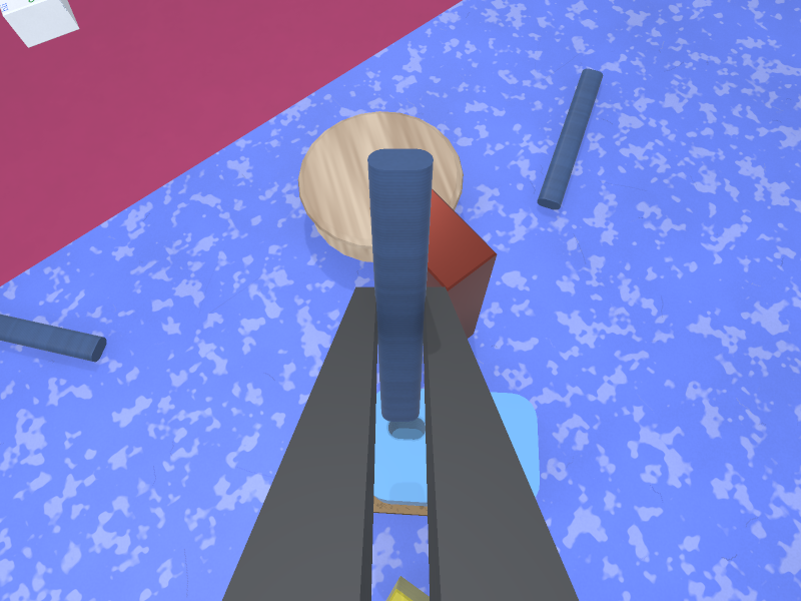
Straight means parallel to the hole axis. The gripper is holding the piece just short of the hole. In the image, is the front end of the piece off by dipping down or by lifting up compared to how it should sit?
down
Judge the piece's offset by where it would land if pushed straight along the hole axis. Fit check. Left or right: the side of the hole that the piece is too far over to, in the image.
Left
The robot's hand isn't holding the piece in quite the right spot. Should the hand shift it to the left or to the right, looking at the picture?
It should shift it to the right.
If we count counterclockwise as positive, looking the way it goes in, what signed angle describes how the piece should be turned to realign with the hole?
-4°
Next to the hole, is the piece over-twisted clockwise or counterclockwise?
counterclockwise
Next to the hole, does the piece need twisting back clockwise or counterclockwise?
clockwise
